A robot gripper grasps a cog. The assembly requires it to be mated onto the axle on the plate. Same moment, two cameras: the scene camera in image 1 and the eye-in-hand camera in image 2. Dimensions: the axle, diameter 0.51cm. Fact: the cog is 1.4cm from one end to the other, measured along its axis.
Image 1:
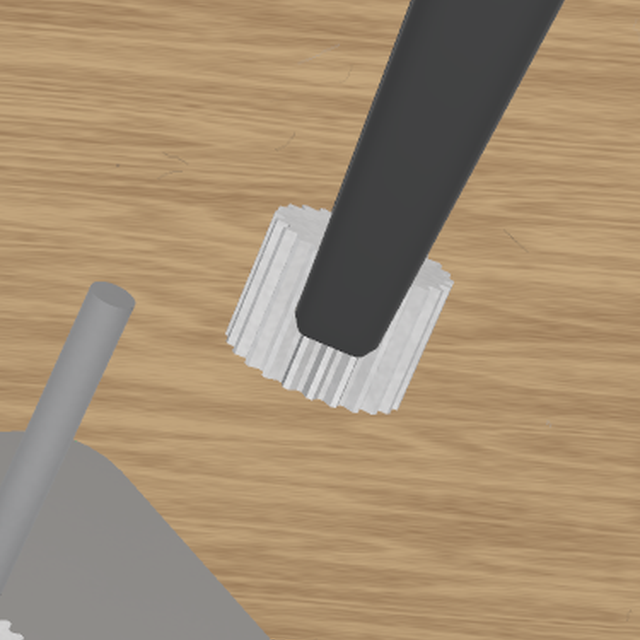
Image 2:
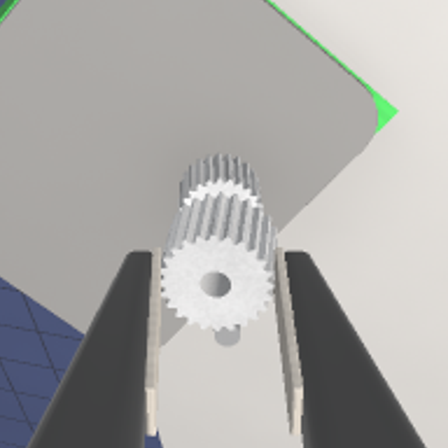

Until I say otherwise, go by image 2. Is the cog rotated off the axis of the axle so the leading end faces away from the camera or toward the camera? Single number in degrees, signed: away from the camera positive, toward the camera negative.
-3
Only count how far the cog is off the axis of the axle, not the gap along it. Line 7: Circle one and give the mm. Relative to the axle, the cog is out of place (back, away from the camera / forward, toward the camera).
Forward, toward the camera, 22.4 mm
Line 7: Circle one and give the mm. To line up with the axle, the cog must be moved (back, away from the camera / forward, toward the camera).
Back, away from the camera, 22.4 mm
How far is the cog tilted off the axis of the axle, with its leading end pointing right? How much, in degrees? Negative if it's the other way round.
7
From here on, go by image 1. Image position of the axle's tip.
[113, 294]
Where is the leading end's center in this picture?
[312, 368]
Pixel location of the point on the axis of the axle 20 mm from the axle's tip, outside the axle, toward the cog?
[187, 132]
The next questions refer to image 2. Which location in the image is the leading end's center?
[223, 239]
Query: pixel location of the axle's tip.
[227, 335]
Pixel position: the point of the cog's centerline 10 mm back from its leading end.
[217, 270]
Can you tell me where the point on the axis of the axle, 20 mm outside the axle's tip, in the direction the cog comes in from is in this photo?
[231, 400]
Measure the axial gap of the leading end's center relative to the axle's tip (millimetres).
1.8
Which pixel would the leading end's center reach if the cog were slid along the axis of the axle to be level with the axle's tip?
[223, 234]
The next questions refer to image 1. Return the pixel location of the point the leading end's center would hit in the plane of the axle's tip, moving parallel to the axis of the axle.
[305, 381]
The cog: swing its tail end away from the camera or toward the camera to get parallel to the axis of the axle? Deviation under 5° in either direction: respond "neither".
Toward
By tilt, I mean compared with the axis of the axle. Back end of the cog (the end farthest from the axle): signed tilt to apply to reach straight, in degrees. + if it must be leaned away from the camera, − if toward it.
-7°
